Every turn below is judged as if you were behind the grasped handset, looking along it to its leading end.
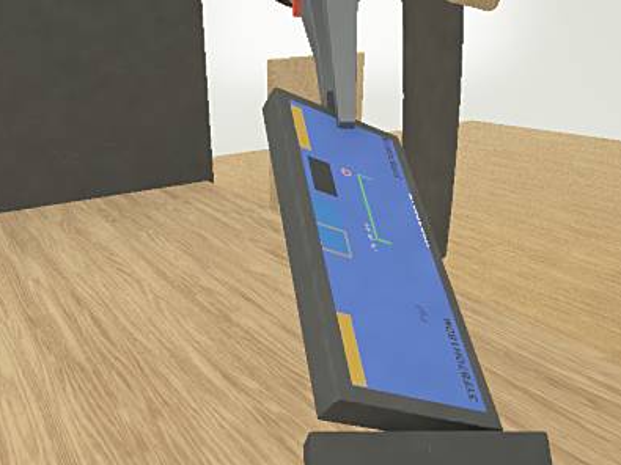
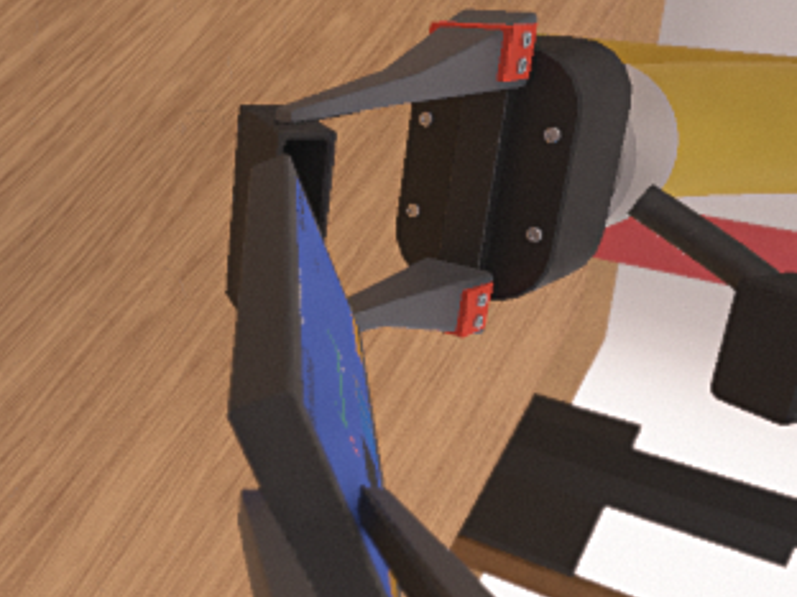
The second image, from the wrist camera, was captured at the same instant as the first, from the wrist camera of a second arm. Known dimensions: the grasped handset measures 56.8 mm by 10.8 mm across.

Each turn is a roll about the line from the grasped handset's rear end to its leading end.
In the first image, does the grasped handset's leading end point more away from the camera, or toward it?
Toward
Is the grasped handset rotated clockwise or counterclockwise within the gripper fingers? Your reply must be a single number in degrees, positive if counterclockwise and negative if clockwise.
+26.9
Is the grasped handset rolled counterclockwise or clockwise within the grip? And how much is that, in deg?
Counterclockwise, 26.9°
